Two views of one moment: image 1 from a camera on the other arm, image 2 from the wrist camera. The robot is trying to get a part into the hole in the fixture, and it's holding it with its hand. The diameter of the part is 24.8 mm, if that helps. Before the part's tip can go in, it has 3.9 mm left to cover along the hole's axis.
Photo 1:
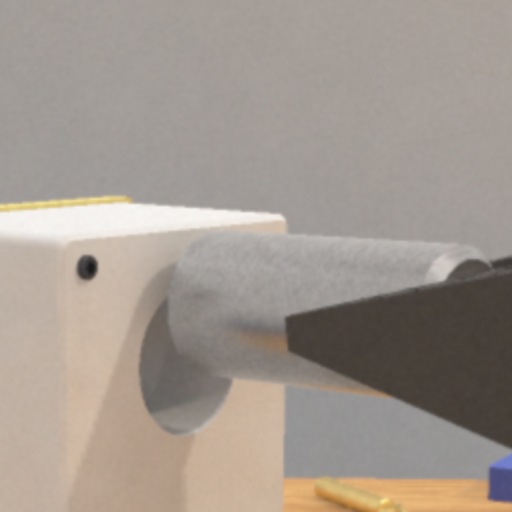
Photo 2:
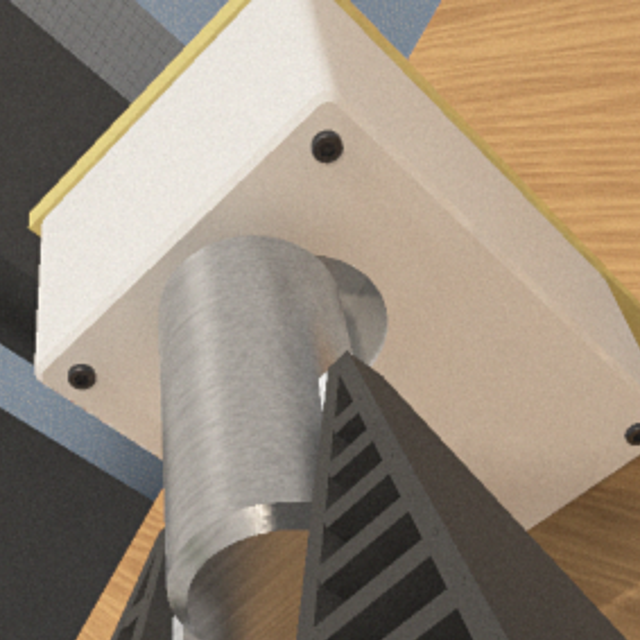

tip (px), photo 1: x=207, y=302
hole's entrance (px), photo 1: x=189, y=361
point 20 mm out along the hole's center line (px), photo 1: x=279, y=373
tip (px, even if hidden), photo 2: x=248, y=307
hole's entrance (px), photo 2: x=297, y=332
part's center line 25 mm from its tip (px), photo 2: x=263, y=426
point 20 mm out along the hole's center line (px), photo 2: x=315, y=423
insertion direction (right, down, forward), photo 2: [-0.10, -0.72, 0.69]
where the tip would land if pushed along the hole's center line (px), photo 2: x=246, y=290
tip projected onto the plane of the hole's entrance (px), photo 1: x=190, y=300
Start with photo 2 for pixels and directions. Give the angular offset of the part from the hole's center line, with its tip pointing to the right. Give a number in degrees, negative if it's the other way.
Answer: 0.9
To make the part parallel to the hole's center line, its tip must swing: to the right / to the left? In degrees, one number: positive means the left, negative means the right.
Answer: 0.9
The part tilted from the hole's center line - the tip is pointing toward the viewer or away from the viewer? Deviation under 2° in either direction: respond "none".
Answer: none
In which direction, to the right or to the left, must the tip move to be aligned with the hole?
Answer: right
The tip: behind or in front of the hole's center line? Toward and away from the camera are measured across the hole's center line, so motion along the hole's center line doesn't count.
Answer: in front
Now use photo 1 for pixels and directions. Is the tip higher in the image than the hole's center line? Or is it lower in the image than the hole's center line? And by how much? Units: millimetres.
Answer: 10 mm higher
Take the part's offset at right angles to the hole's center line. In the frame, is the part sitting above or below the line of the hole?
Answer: Above
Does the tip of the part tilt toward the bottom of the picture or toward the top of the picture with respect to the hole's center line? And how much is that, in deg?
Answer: 0.8° down
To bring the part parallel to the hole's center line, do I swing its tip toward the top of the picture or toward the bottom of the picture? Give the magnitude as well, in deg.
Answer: 0.8° up
